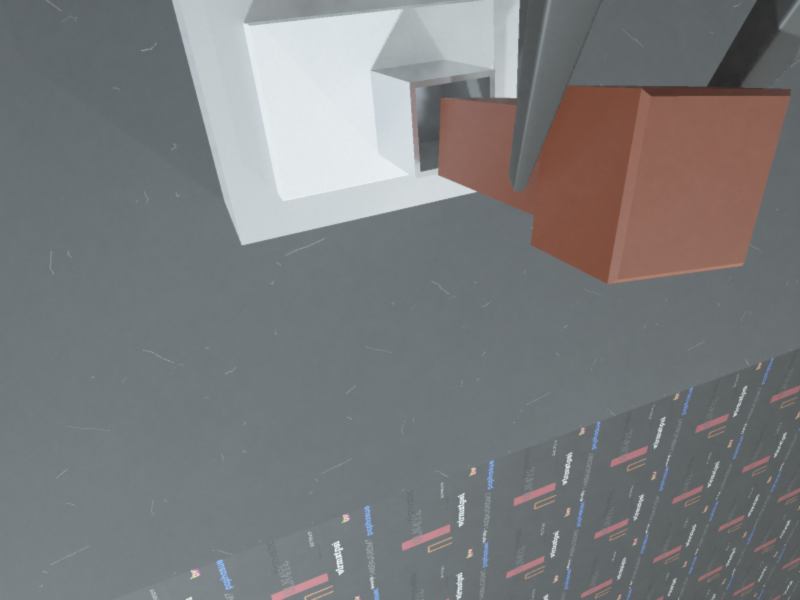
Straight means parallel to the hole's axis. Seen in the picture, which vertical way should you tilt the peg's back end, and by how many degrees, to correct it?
Down, 4.3°
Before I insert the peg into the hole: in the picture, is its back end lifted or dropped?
Lifted
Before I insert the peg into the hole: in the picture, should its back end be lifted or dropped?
Dropped
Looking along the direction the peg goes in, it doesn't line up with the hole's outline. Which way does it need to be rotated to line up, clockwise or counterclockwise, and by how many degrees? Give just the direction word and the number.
counterclockwise 7.7
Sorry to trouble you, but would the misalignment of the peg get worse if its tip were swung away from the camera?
Yes
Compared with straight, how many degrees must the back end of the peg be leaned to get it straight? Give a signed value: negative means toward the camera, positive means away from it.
+4.7°
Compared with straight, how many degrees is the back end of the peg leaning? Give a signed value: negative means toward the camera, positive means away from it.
-4.7°
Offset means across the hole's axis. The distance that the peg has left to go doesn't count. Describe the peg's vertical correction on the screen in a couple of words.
Move it up
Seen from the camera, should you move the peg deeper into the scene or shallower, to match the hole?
Shallower
